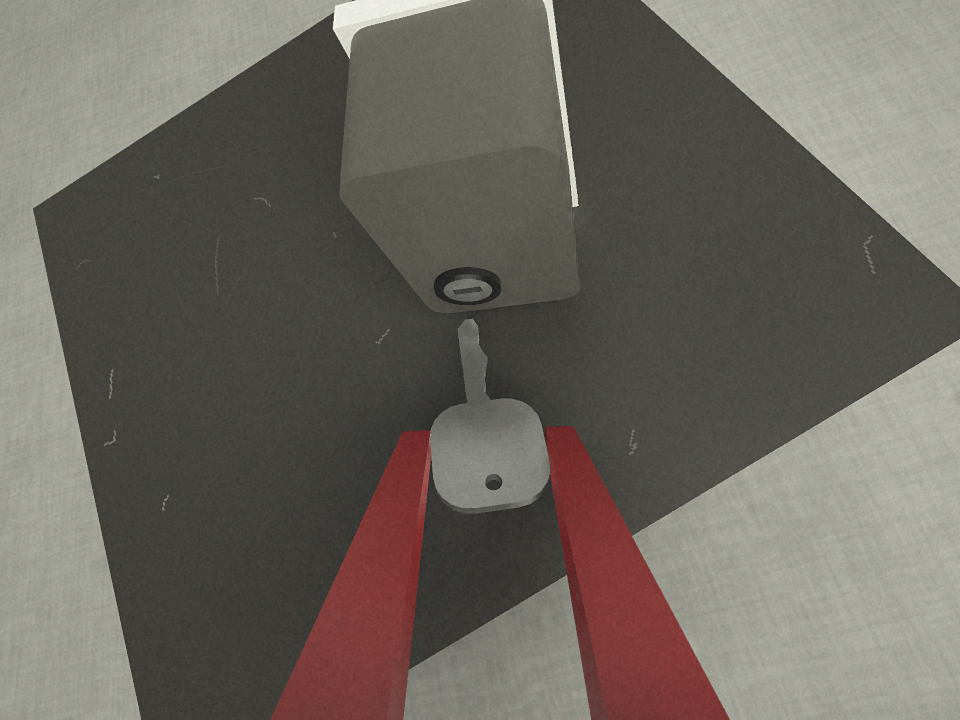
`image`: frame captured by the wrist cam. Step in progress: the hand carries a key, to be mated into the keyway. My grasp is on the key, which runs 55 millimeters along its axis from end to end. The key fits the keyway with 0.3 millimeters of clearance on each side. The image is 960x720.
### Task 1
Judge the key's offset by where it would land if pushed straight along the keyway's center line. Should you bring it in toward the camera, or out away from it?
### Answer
In toward the camera
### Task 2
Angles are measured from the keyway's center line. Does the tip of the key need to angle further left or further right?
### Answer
Further right
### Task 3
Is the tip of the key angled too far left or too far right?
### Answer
Too far left
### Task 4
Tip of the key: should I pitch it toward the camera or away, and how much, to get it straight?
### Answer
Toward, 16°
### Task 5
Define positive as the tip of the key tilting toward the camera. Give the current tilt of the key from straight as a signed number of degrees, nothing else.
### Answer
-16
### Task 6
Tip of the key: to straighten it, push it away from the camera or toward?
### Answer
Toward
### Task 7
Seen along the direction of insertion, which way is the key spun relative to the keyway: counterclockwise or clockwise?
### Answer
It's spun clockwise.
